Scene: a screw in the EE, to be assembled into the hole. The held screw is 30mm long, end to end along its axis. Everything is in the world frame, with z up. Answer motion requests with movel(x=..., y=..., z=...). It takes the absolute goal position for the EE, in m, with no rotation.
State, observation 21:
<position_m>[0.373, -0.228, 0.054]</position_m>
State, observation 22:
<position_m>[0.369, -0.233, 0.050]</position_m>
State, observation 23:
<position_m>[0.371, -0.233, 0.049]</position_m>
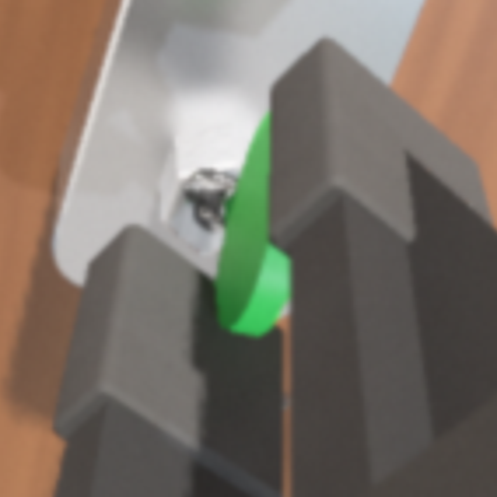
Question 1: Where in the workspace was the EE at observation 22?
[0.369, -0.233, 0.050]

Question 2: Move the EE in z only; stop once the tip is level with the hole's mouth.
movel(x=0.371, y=-0.233, z=0.048)

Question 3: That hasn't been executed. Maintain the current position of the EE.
movel(x=0.371, y=-0.233, z=0.049)
